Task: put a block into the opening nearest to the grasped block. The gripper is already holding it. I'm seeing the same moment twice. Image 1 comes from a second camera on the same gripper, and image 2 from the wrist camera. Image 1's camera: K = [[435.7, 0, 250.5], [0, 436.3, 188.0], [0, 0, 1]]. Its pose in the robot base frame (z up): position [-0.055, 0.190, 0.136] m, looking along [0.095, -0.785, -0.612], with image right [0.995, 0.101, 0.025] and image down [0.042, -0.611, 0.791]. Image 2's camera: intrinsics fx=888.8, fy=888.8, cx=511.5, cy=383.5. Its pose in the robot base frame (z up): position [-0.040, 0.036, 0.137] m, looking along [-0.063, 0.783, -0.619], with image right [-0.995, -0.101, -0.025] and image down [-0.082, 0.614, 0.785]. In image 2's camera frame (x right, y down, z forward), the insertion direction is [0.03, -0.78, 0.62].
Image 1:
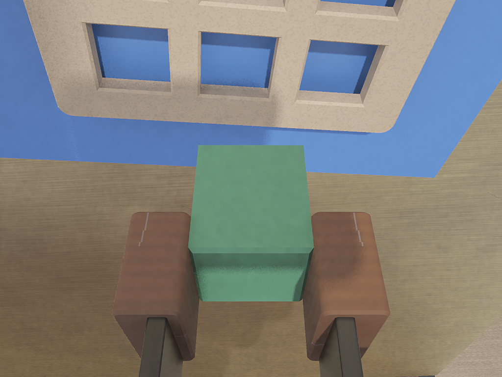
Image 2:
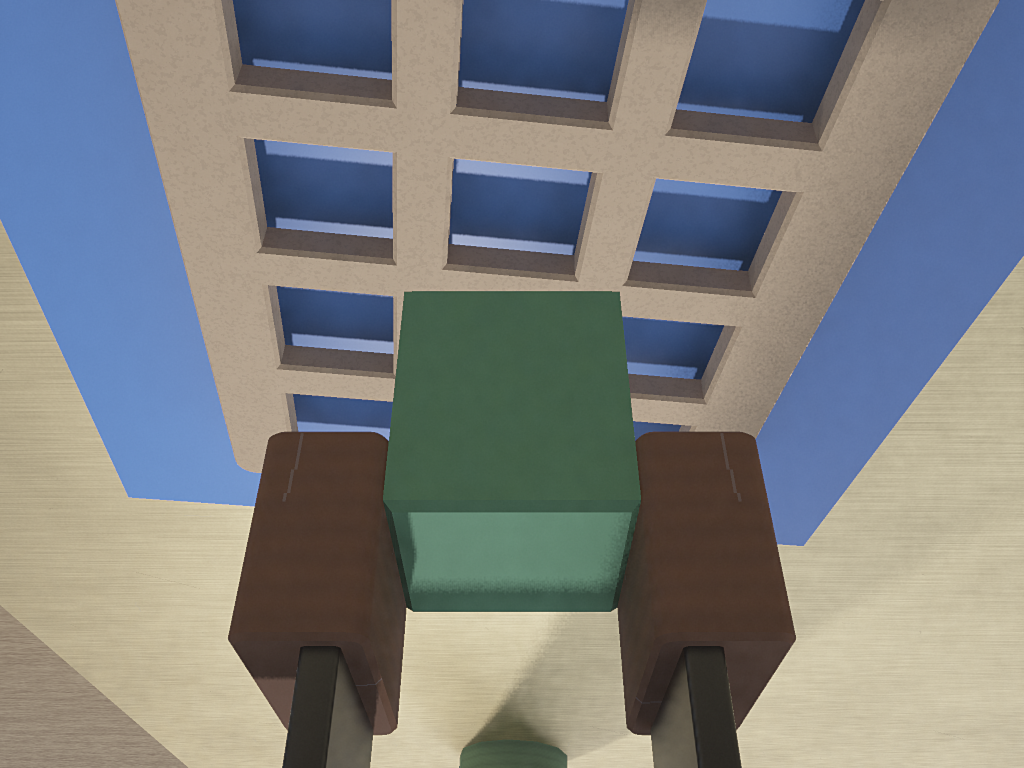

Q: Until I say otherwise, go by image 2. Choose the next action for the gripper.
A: Twist the block 6° clockwise, as seen from its rear end. Shift the block 3 mm to the right and 8 mm toward the viewer. Then push it straight in.
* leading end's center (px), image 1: [251, 175]
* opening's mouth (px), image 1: [237, 69]
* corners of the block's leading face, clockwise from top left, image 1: [202, 145], [299, 145], [292, 202], [209, 202]
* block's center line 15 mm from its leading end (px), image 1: [251, 231]
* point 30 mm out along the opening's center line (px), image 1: [238, 137]
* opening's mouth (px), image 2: [542, 47]
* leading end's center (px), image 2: [511, 354]
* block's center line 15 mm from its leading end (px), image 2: [511, 467]
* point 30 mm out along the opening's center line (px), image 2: [541, 185]
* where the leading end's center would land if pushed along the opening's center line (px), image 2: [520, 95]
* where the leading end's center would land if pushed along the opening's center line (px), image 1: [246, 47]
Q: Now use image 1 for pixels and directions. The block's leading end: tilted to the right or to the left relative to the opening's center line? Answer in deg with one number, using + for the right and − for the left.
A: 1
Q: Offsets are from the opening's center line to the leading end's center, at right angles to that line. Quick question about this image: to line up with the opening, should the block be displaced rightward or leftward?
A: It should be displaced leftward.
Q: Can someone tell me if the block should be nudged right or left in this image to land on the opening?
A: It should be nudged left.
